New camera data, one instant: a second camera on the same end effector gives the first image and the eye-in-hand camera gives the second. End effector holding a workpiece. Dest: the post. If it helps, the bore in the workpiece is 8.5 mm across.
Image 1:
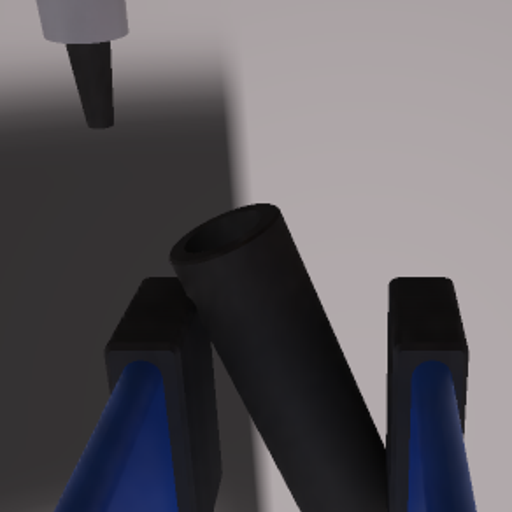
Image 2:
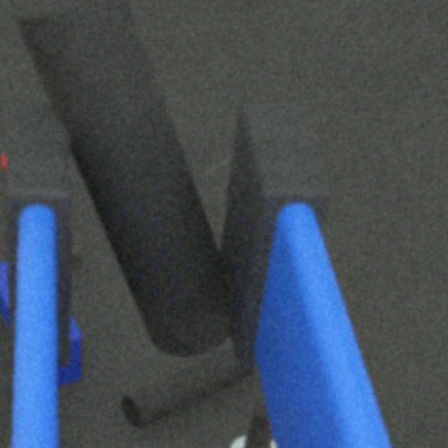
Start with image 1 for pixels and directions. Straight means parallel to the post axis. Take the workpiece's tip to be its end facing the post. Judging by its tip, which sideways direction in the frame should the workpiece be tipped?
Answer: Right
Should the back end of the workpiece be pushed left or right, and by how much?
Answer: Left, 19.8°
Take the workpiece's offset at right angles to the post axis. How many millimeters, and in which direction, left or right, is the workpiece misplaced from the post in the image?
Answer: 10.0 mm, right
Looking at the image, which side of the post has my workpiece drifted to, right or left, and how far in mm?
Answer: Right, 10.0 mm
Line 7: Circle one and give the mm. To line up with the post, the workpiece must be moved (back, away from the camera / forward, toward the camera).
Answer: Forward, toward the camera, 1.7 mm
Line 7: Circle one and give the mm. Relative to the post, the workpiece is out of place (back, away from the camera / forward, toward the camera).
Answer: Back, away from the camera, 1.7 mm
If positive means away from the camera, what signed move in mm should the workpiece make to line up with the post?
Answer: -1.7 mm
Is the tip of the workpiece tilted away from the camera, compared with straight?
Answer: Yes
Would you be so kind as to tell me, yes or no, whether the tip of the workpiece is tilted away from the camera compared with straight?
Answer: Yes
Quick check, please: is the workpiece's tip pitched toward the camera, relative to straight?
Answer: No
